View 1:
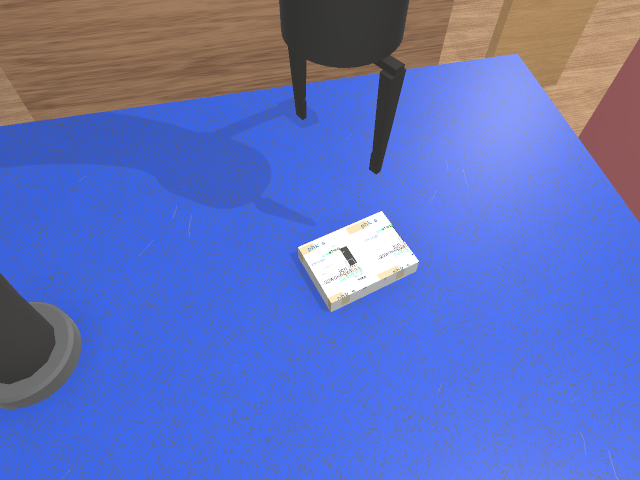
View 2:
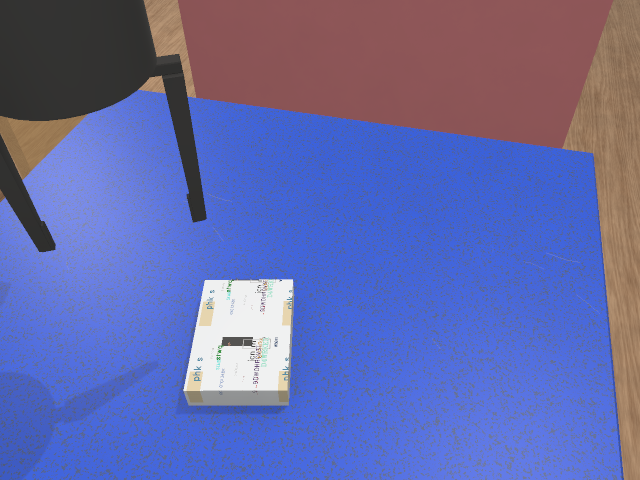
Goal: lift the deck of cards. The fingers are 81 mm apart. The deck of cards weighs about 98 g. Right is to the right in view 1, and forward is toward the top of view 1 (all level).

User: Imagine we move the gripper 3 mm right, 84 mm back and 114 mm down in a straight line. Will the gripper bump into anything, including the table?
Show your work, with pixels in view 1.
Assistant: Path of the gripper's tip: (336, 142) to (336, 289)
Height above the table: 110 mm to -4 mm
After 124 mm, a finger hits the deck of cards at (305, 243).
Answer: Yes.
